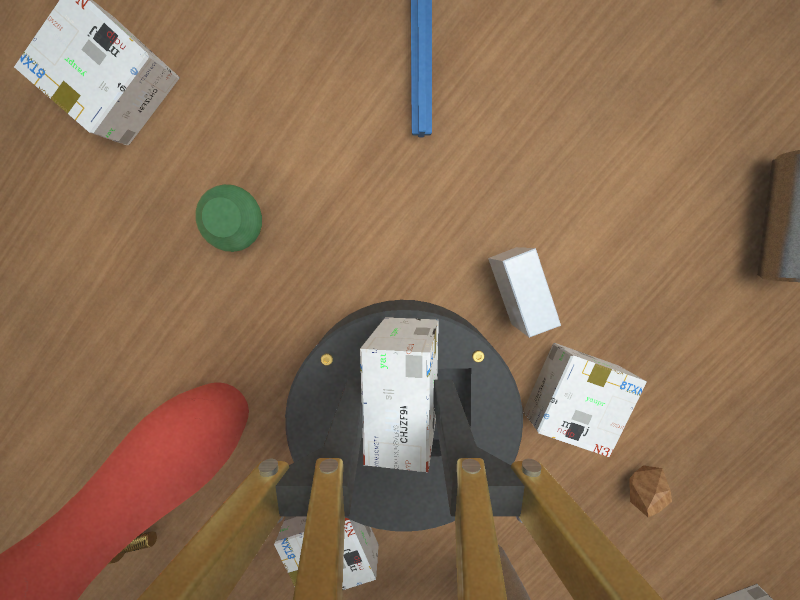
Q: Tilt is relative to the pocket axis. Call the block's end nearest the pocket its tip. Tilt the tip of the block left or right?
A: Left
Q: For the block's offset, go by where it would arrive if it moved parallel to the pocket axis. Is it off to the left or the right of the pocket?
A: left
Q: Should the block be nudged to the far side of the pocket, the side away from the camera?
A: Yes
